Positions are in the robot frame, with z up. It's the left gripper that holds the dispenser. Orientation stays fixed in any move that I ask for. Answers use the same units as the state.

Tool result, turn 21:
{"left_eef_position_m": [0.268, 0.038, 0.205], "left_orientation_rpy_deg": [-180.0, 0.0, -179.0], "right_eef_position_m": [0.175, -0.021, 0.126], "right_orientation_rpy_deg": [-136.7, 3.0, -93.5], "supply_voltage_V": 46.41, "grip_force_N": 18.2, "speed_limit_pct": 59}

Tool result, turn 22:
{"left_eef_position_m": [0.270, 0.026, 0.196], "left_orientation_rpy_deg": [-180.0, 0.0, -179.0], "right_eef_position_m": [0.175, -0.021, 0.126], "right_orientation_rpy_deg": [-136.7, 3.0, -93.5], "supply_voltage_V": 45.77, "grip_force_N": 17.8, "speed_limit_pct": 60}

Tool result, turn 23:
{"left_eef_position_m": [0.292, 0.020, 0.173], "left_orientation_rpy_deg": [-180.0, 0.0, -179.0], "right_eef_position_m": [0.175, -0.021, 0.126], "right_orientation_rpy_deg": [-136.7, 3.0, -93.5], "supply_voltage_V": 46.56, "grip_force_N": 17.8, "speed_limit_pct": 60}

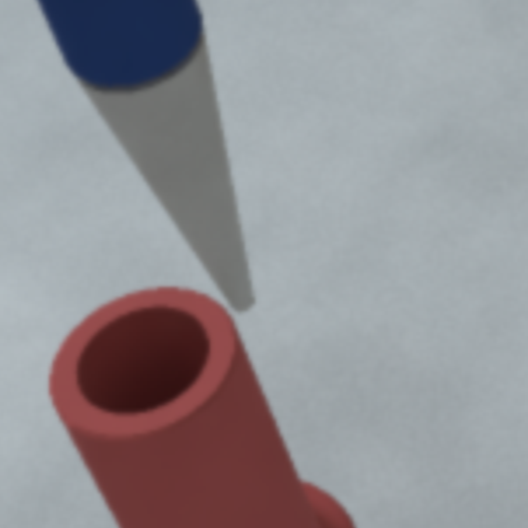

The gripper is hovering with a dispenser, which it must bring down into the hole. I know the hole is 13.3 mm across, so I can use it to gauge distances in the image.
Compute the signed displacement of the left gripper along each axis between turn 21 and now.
[0.024, -0.018, -0.032]

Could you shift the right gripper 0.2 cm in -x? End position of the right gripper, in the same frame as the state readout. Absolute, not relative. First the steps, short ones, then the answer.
Now at [0.175, -0.021, 0.126]
Move by [-0.002, 0.000, 0.000]
x: 0.175 - 0.002 = 0.173
y: -0.021 + 0.000 = -0.021
z: 0.126 + 0.000 = 0.126
Final answer: [0.173, -0.021, 0.126]

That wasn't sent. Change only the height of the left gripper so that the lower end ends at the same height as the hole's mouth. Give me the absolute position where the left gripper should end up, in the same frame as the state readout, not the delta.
[0.292, 0.020, 0.166]
